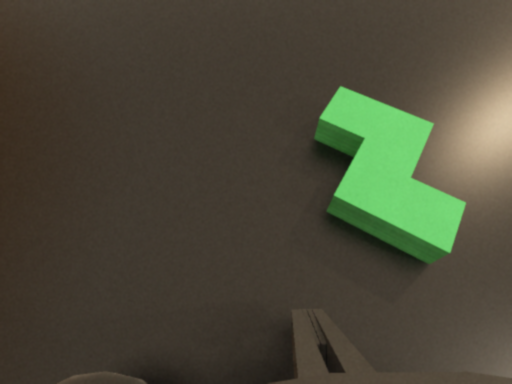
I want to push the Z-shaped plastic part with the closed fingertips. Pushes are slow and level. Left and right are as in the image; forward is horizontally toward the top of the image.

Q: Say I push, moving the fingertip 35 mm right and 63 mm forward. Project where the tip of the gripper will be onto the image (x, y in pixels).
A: [365, 188]

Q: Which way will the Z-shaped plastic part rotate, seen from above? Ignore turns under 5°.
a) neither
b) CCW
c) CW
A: a

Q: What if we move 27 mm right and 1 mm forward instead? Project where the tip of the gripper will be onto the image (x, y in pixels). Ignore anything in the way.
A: [370, 319]

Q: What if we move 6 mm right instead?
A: [321, 321]

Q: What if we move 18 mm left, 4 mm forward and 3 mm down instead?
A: [262, 312]

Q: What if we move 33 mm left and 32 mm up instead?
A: [217, 310]

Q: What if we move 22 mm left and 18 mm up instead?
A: [252, 316]
